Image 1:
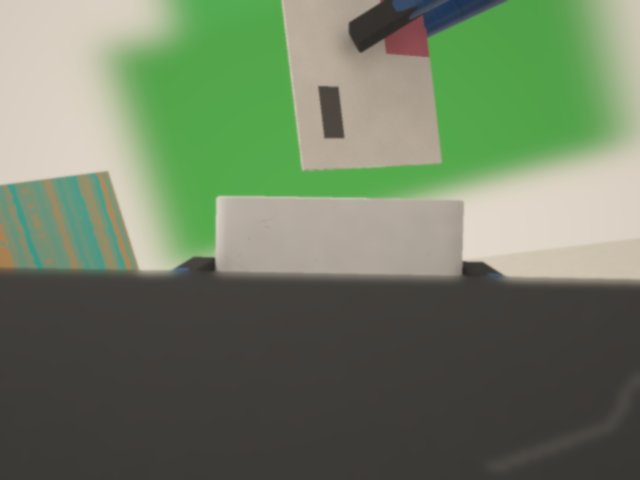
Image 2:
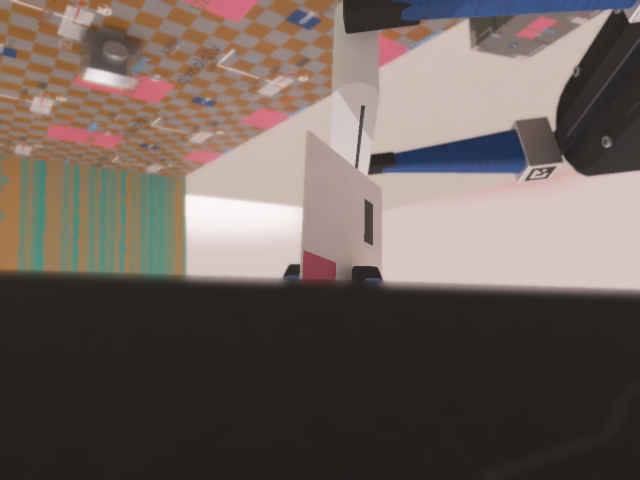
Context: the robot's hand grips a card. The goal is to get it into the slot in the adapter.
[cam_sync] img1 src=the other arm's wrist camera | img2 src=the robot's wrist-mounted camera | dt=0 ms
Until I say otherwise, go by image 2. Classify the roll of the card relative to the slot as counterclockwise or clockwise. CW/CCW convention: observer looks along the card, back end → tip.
Counterclockwise
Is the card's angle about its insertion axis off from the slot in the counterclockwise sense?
Yes.
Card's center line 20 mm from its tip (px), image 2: (348, 216)
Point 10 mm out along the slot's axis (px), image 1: (347, 168)
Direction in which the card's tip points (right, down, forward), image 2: [0.04, -0.97, 0.26]
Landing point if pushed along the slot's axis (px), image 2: (349, 137)
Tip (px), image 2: (349, 163)
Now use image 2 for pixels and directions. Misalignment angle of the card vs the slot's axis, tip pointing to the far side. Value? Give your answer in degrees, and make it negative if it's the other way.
-8
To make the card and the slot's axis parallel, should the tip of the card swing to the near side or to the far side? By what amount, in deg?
8° to the far side
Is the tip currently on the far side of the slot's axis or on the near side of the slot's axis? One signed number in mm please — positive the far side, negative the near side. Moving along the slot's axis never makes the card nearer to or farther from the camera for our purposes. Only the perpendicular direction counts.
-9.8
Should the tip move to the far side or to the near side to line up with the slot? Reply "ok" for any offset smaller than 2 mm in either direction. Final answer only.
Far side
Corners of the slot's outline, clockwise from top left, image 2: (361, 107), (364, 107), (355, 187), (352, 187)
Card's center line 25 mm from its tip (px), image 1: (368, 91)
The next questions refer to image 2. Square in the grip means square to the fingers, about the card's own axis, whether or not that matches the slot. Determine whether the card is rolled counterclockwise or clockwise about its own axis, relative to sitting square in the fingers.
Counterclockwise
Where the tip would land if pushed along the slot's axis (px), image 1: (376, 200)
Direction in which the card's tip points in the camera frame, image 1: [0.12, 0.99, 0.02]
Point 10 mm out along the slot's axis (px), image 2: (357, 175)
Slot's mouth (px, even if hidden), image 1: (347, 199)
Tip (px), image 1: (377, 166)
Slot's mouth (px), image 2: (358, 152)
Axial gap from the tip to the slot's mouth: 11.0 mm
